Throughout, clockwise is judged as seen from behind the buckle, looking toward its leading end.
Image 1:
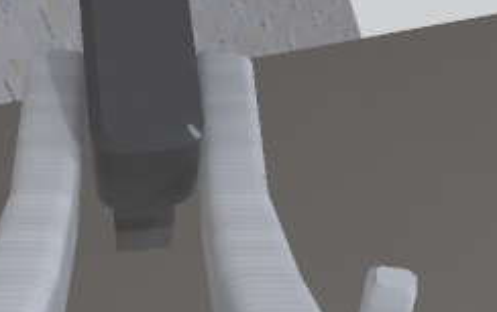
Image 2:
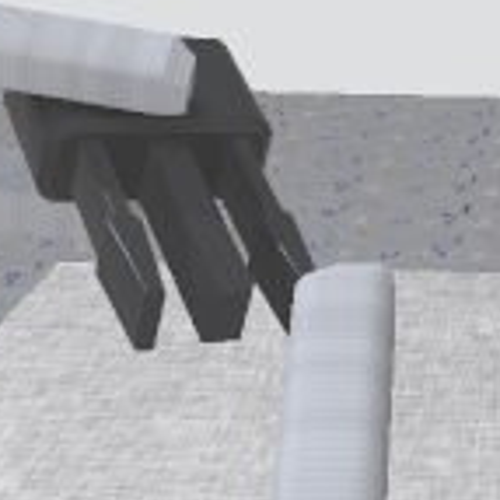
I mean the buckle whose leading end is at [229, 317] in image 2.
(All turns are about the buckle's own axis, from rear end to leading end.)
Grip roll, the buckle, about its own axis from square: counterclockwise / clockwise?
counterclockwise
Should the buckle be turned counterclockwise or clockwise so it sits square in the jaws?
clockwise
